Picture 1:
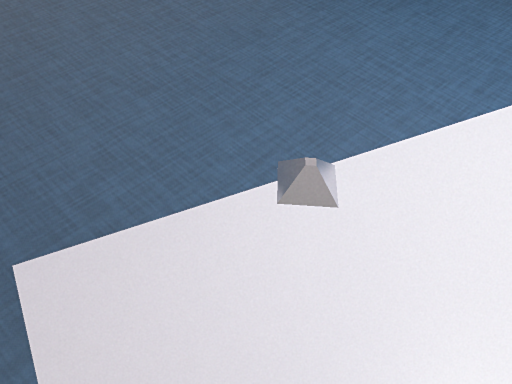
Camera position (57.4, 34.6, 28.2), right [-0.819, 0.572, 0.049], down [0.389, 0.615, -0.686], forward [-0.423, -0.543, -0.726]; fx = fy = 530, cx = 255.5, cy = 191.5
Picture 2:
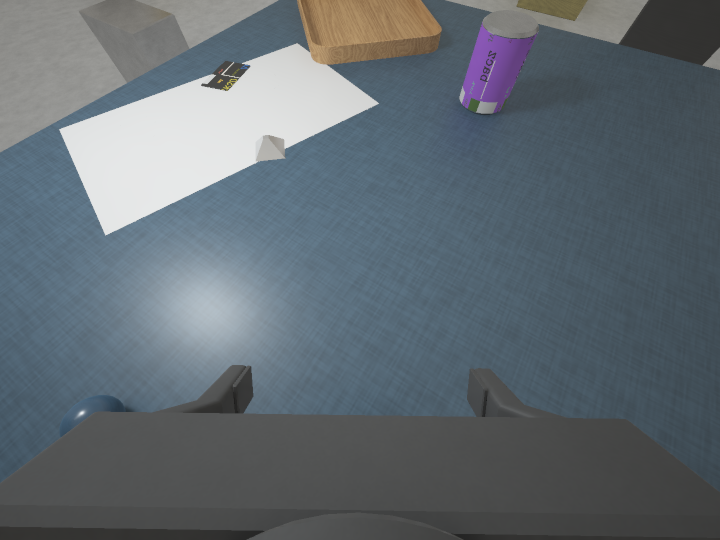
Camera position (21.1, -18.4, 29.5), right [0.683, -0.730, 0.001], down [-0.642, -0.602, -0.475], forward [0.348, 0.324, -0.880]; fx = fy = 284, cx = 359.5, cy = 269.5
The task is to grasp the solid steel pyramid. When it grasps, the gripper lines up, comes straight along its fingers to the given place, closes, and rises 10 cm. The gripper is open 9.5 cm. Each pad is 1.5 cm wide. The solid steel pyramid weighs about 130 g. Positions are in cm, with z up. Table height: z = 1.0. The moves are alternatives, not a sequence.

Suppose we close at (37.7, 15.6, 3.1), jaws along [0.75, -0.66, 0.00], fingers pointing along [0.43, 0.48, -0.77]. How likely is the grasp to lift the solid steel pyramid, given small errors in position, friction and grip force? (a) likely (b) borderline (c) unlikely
c

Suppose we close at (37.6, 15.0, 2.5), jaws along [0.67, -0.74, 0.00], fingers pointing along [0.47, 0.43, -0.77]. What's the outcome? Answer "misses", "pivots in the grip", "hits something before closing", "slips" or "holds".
slips

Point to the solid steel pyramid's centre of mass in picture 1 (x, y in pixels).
(308, 177)
